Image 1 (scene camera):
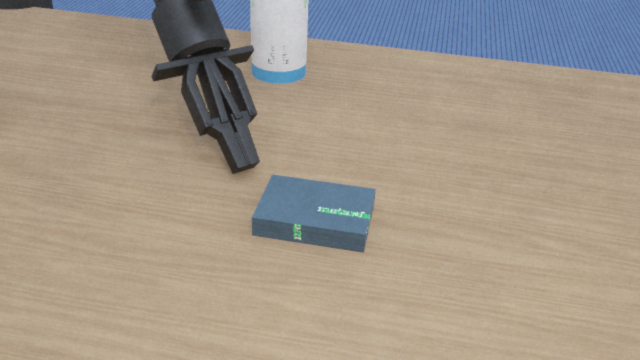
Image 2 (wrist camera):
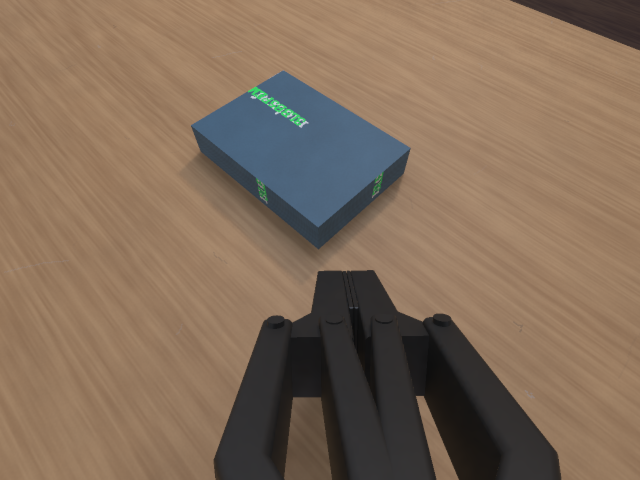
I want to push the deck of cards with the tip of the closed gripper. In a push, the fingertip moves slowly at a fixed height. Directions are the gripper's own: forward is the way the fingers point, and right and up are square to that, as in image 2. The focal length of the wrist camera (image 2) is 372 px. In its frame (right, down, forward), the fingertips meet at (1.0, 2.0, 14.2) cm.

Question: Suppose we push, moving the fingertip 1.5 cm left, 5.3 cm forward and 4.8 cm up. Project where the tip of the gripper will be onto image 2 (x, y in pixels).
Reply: (308, 156)

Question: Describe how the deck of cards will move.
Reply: It slides along with almost no turn.
